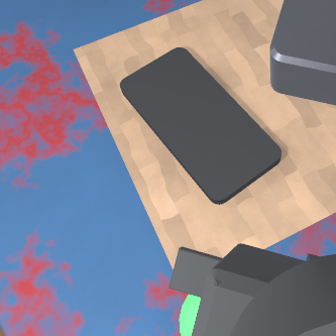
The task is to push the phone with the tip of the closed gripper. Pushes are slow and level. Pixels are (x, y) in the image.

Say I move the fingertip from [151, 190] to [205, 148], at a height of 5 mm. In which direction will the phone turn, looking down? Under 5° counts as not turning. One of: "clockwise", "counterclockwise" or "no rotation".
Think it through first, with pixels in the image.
In the image, it goes mostly right.
The center of mass is at [197, 119].
The push's line passes below the center of mass.
Pushing right, below the center of mass, turns it counterclockwise.
Answer: counterclockwise
